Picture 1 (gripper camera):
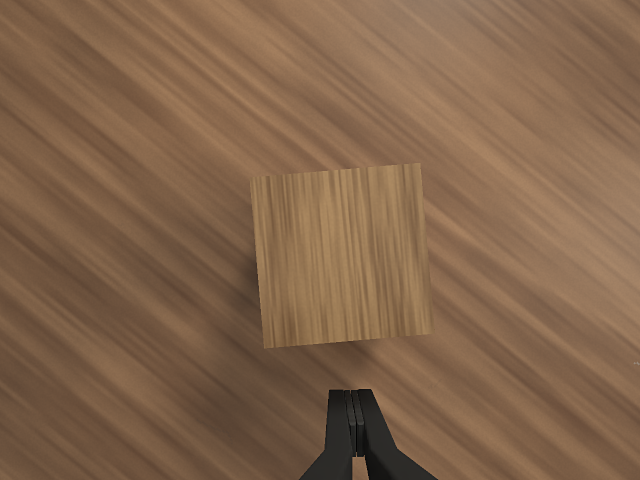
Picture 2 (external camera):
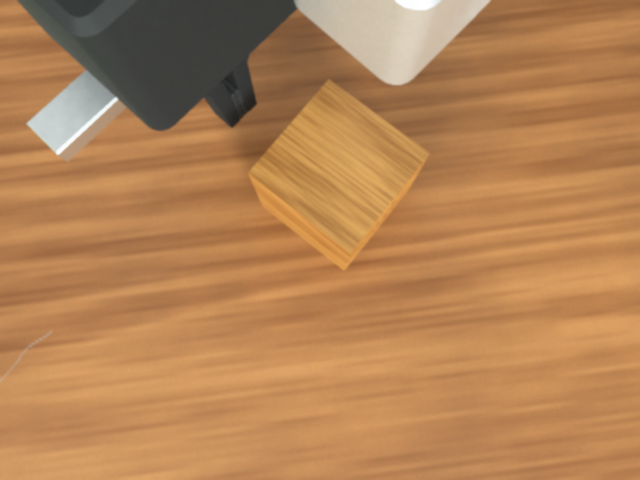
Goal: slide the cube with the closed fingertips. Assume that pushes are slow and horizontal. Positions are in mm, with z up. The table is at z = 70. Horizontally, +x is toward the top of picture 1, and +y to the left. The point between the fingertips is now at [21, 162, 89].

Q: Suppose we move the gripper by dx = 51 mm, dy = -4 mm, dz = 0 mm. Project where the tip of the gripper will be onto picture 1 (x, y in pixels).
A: [363, 253]

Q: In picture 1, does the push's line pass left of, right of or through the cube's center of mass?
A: Right of it

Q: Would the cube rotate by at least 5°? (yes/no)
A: yes

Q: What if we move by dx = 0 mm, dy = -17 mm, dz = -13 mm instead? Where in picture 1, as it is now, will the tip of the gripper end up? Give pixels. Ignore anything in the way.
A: [391, 386]
